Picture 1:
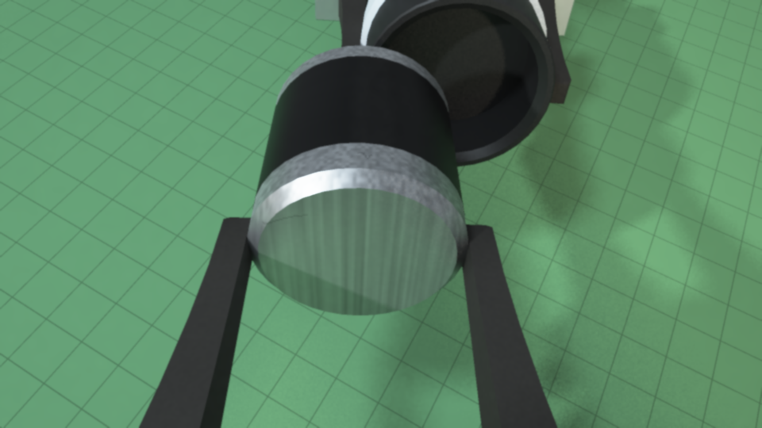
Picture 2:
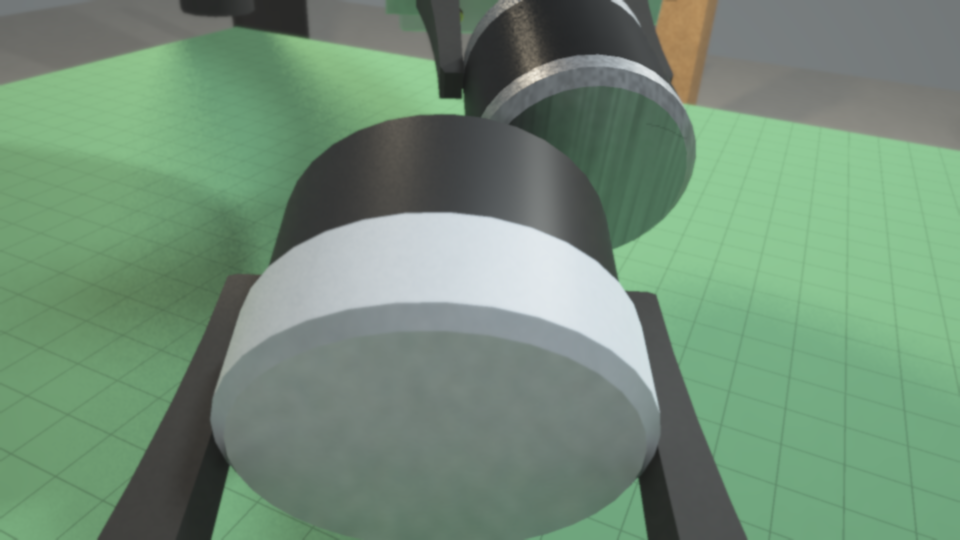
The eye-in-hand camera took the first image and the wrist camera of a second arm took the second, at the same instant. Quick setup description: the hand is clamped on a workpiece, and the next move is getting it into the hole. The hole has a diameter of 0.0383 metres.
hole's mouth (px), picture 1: x=456, y=91
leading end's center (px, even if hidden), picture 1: x=362, y=118
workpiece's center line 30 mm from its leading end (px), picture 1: x=359, y=221
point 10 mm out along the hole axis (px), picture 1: x=459, y=114
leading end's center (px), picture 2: x=584, y=179
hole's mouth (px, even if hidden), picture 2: x=446, y=249
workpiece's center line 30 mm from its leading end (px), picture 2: x=558, y=88
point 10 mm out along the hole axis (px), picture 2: x=448, y=203
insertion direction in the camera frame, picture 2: [0.00, 0.71, -0.70]
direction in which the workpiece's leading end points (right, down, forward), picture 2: [0.05, 0.67, -0.74]
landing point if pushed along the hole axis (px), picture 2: x=596, y=250
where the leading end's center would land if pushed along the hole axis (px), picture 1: x=366, y=81
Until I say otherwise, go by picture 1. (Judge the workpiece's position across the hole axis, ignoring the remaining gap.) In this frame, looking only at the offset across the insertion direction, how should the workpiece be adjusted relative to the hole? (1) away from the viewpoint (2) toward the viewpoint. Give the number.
1
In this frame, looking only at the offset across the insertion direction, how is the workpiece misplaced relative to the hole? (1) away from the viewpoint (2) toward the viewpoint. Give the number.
2
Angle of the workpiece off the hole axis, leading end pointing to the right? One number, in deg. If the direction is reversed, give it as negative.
-2
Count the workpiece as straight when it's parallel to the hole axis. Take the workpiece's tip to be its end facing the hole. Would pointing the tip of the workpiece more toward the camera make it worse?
Yes
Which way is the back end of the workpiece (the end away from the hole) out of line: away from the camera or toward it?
Away from the camera
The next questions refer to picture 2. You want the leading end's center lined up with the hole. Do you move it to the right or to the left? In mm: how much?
left, 21.2 mm
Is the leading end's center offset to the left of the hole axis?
no
